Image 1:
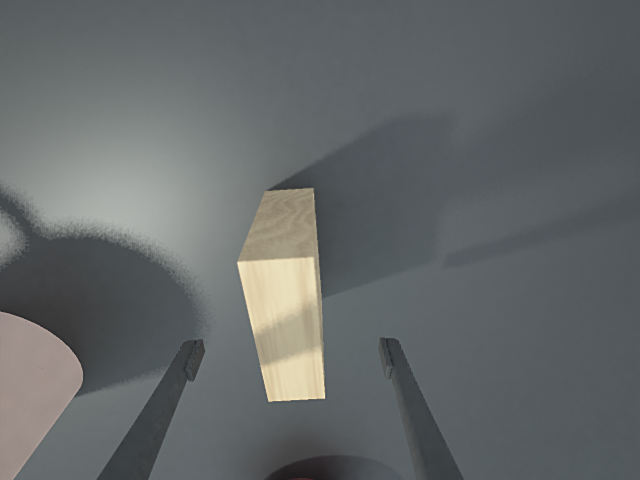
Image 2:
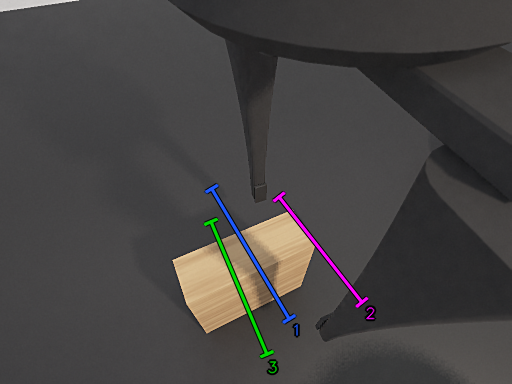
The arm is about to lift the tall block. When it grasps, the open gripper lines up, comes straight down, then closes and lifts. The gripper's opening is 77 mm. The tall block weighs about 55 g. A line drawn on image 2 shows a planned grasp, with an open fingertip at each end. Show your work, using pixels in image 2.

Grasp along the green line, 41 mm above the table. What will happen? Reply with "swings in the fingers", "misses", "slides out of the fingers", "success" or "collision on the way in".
Open fingertips: [211, 221] and [266, 354]
Way in: clear.
The fingers overlap it by 20 mm from their tips.
Width at the pads: 22 mm
Once gripped, the pads press on it head-on.
Weight: about 55 g
Center of mass: [247, 275], 8 mm horizontally from the middle of where it's gripped
The pads can hold that.
Answer: success
